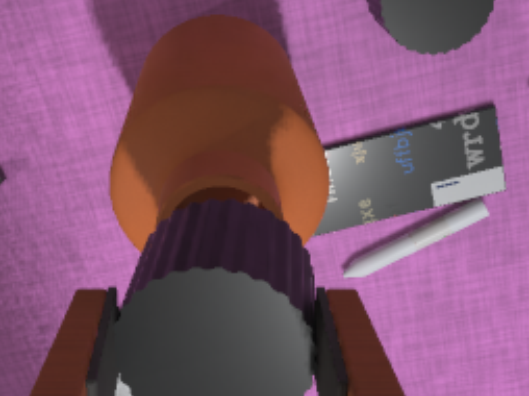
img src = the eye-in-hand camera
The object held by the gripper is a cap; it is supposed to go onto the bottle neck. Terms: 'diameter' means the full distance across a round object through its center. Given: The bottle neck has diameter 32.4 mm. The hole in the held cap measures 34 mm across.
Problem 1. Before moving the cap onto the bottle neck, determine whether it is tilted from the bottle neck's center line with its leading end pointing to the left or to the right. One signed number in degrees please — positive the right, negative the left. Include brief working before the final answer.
Leading end at (225, 276)
20 mm back along its center line: (216, 333)
If it were straight, that would be at (227, 333)
The difference has a component of 10.9 px to the left
At about 5.1 px/mm, that's 10.9 / 5.1 = 2.1 mm
Its back end leans asin(2.1 / 20) = 6° that way, so its leading end points to the right
So: 6

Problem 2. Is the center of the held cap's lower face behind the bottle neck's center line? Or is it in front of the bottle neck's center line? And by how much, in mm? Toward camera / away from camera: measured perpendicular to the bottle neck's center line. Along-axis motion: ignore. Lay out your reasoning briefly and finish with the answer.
Leading end at (225, 276), bottle neck at (220, 234)
Gap along the axis ≈ 19.2 mm
Pushed straight on, it lands at (224, 233)
Its miss has a component of 1.0 px toward the viewer
Scale that way ≈ 3.53 px/mm
Offset = 1.0 / 3.53 = 0.3 mm
So: in front, 0.3 mm

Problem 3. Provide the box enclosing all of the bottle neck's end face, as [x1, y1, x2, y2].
[157, 178, 282, 287]

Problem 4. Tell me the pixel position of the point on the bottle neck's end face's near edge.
(218, 177)

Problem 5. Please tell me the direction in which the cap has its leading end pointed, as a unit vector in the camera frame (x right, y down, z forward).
[0.11, -0.39, 0.91]
